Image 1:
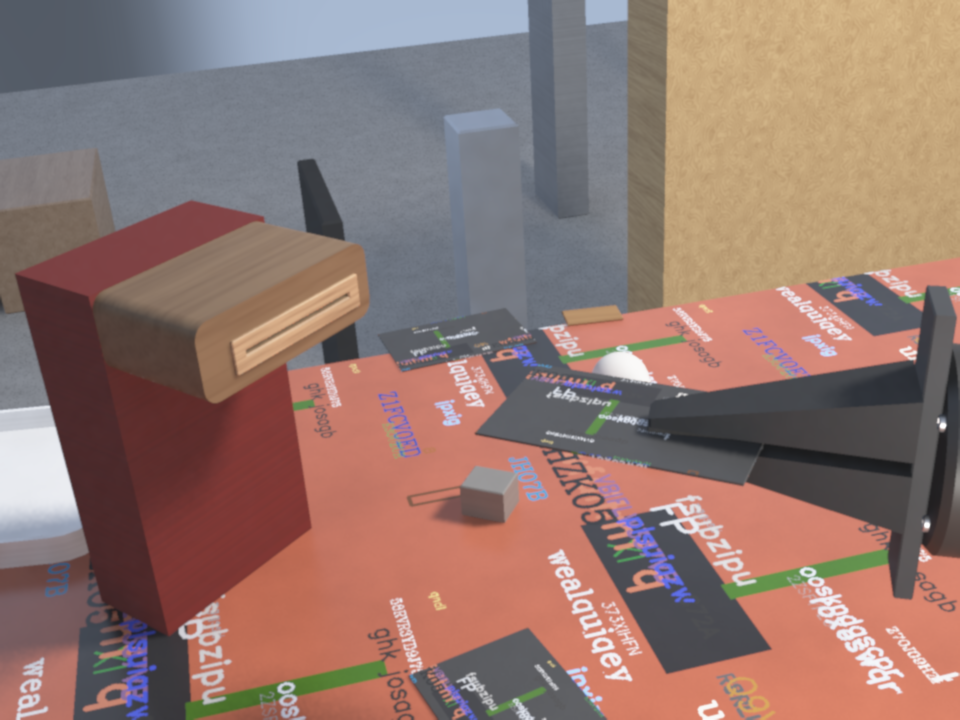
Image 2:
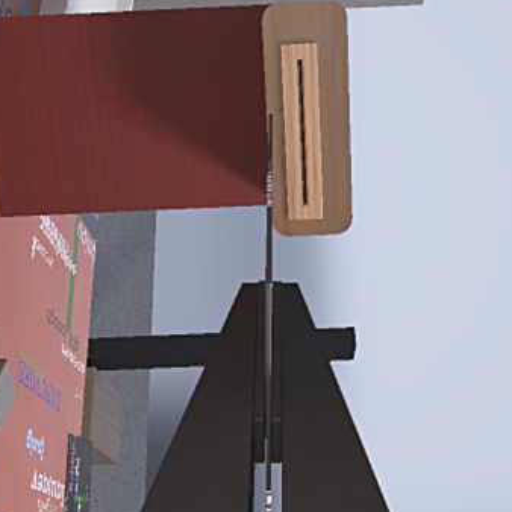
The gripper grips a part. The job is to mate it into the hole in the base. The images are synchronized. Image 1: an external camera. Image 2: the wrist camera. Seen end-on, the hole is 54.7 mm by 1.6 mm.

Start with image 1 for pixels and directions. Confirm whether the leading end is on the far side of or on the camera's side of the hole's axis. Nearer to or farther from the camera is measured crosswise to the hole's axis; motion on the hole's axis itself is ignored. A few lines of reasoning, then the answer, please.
Leading end at [508, 397], hole at [300, 322]
Gap along the axis ≈ 86.9 mm
Pushed straight in, it lands at [317, 341]
Its miss has a component of 21.4 px away from the camera
Scale that way ≈ 1.76 px/mm
Offset = 21.4 / 1.76 = 12.2 mm
So: far side
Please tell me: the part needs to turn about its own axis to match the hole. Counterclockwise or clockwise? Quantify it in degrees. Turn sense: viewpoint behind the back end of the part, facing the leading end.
counterclockwise, 3°
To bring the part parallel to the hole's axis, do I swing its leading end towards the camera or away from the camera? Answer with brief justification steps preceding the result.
If it were straight, the part would be seen about 60° from end-on
It's seen about 69° from end-on
Its back end leans 69 - 60 = 9° away from the camera, so its leading end points towards the camera
So: away
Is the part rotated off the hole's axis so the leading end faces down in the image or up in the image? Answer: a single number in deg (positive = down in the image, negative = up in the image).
6
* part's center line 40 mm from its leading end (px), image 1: [621, 417]
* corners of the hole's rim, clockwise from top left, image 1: [248, 349], [347, 294], [347, 297], [249, 354]
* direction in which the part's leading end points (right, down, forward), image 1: [-0.91, -0.15, 0.39]
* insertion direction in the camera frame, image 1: [-0.82, -0.22, 0.53]
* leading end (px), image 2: [271, 210]
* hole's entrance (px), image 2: [302, 133]
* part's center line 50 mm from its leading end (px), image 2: [269, 309]
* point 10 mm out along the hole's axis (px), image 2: [302, 137]
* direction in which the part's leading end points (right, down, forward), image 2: [-0.01, -0.41, 0.91]
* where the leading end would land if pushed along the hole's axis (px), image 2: [273, 153]
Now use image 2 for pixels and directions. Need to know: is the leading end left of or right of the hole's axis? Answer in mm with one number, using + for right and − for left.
-10.7
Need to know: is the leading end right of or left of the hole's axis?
left
